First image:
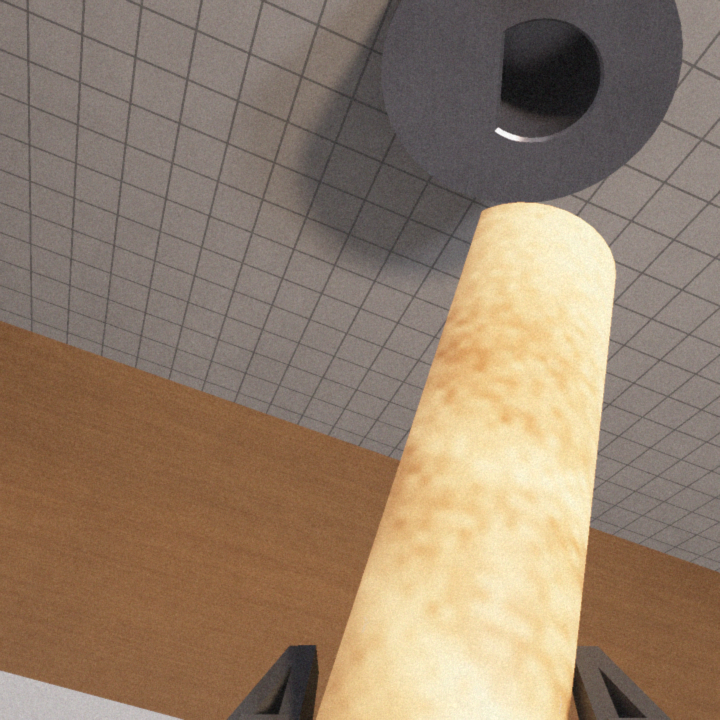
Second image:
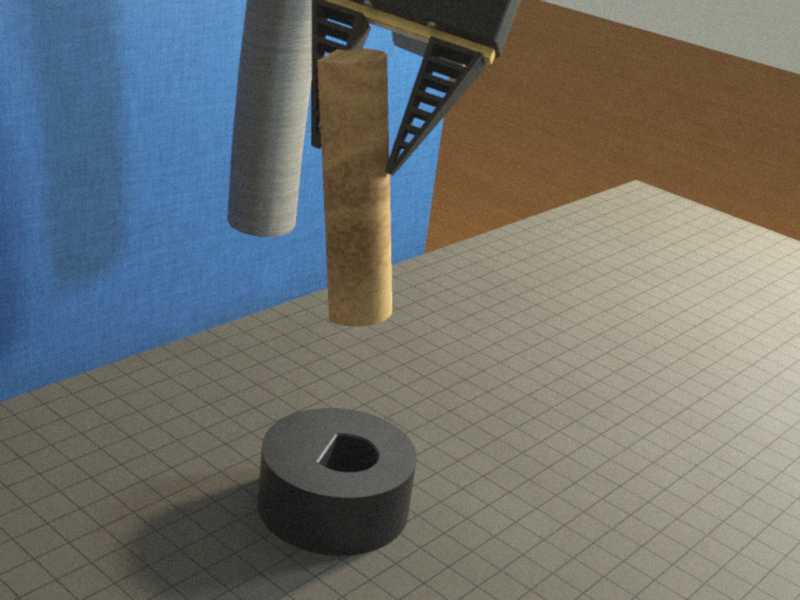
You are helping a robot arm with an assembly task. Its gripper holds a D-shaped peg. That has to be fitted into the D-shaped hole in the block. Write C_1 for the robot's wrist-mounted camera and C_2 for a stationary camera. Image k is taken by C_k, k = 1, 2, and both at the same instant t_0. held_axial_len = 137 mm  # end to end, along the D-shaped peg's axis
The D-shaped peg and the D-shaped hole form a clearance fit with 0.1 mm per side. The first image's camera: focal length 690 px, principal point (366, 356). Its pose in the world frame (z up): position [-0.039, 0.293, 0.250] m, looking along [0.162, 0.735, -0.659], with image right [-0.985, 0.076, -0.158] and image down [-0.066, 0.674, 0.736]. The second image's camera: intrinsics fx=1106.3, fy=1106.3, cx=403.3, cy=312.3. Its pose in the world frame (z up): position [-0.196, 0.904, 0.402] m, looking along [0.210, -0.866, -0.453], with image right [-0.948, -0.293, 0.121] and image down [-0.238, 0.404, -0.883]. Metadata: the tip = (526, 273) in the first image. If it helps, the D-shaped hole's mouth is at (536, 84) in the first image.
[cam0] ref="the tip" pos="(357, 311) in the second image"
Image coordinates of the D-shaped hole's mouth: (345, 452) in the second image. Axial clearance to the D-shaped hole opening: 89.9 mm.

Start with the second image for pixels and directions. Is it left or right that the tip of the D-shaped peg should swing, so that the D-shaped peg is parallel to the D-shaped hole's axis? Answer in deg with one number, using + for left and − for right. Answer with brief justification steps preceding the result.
Tip at (357, 311)
50 mm back along its center line: (354, 224)
If it were straight, that would be at (367, 226)
The difference has a component of 13.0 px left
At about 1.93 px/mm, that's 13.0 / 1.93 = 6.7 mm
Its rear end leans asin(6.7 / 50) = 8° that way, so its tip points right
So: 8
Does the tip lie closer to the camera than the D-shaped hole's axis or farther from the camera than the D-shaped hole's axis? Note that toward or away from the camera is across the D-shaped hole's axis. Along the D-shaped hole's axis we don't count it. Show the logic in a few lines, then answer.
The second image: tip at (357, 311), D-shaped hole at (345, 452)
The first image: tip at (526, 273), D-shaped hole at (536, 84)
Let g be the gap along the axis, d the offset away from the second image's camera, and s the offset to the right in the second image
s ≈ -2.4 mm
In the second image it looks 75.1 mm out along the axis: 0.82 g + 0.57 d = 75.1
In the first image it looks 38.9 mm out along the axis: 0.44 g - 0.88 d - 0.15 s = 38.9
Solving: g = 90.6 mm, d = 1.5 mm
So: Farther
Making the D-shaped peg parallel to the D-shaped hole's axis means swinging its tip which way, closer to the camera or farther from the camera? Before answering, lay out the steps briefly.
If it were straight, the D-shaped peg would be seen about 63° from end-on
It's seen about 66° from end-on
Its rear end leans 66 - 63 = 3° farther from the camera, so its tip points closer to the camera
So: Farther
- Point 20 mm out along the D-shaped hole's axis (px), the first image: (537, 117)
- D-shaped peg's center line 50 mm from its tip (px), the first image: (483, 456)
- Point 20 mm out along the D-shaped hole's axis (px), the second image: (348, 423)
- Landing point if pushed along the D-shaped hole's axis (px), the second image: (341, 450)
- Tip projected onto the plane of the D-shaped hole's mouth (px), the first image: (527, 81)
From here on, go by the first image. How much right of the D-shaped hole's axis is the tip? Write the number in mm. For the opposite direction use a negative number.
-2.7
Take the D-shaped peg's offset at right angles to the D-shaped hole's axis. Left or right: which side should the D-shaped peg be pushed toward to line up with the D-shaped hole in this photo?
right
